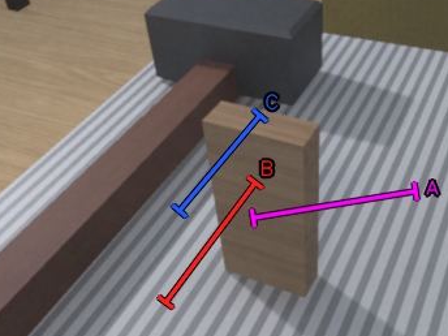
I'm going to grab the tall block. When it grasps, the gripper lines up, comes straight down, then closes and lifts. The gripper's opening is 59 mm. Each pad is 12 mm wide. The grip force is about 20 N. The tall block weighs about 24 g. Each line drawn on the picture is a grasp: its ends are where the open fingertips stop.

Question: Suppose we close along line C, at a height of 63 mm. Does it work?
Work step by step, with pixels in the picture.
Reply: Open fingertips: [179, 210] and [260, 115]
Way in: clear.
The fingers overlap it by 15 mm from their tips.
Width at the pads: 14 mm
Once gripped, the pads press on it head-on.
Weight: about 24 g
Center of mass: [266, 206], 13 mm horizontally from the middle of where it's gripped
The pads can hold that.
Answer: Yes
